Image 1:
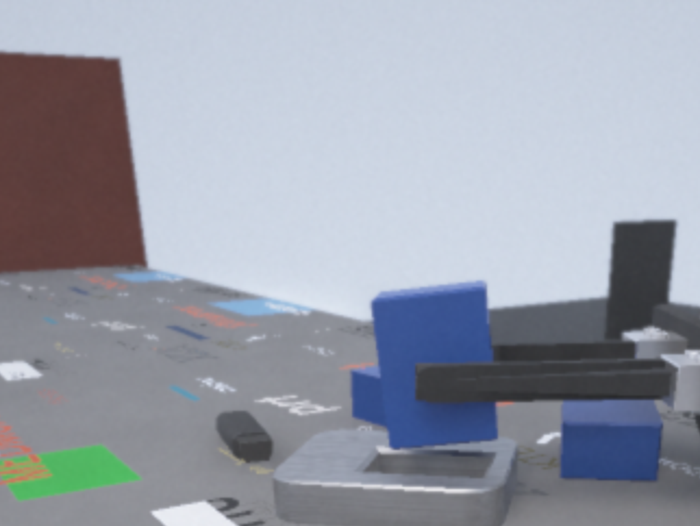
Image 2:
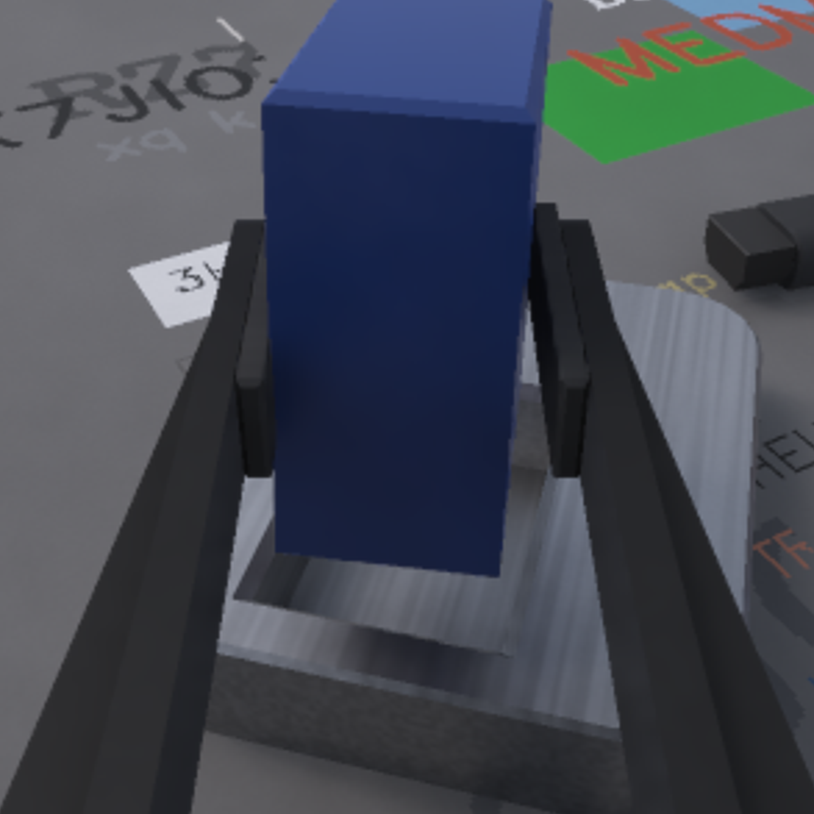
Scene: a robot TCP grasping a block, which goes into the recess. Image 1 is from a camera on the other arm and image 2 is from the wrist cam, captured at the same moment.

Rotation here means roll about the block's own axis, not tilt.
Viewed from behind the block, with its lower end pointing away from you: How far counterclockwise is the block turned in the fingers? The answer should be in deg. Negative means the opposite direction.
-8
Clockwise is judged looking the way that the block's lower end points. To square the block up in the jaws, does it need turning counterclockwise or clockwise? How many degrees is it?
counterclockwise, 8 deg
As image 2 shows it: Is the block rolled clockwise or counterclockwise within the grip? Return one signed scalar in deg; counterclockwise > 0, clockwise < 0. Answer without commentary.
-8
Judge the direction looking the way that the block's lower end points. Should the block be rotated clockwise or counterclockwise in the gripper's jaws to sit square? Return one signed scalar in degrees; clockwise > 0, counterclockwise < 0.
-8
